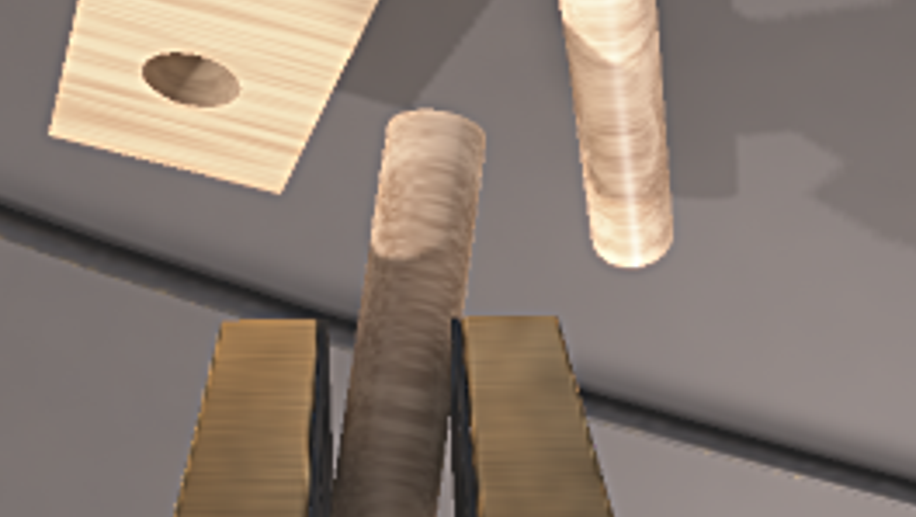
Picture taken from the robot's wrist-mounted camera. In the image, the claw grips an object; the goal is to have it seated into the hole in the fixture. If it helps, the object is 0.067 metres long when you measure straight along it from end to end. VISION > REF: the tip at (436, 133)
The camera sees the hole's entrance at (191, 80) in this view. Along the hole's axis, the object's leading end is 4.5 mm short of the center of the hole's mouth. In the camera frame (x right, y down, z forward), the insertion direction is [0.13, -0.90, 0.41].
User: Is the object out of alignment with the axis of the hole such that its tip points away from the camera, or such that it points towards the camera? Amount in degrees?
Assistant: towards, 4°
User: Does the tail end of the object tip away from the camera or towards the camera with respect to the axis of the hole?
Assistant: away
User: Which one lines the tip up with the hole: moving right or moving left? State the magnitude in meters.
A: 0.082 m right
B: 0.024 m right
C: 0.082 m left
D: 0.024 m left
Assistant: D
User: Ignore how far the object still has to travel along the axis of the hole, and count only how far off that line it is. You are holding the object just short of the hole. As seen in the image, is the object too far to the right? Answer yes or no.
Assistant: Yes
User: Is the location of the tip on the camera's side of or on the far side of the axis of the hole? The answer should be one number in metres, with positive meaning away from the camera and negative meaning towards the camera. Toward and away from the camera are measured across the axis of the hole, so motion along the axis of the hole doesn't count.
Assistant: -0.006
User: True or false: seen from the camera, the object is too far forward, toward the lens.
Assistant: True
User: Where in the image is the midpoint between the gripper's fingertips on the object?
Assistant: (391, 390)
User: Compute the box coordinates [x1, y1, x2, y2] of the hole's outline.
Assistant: [142, 52, 240, 107]
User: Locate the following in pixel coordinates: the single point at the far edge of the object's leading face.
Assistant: (429, 154)
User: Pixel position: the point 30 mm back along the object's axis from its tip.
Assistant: (394, 433)
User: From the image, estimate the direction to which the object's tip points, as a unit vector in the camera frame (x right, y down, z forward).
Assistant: [0.13, -0.93, 0.35]
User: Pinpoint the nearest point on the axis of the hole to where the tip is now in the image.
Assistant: (183, 119)
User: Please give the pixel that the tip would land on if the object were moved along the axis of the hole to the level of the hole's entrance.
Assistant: (442, 93)
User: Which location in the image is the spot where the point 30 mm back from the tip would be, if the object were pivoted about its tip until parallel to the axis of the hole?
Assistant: (394, 426)
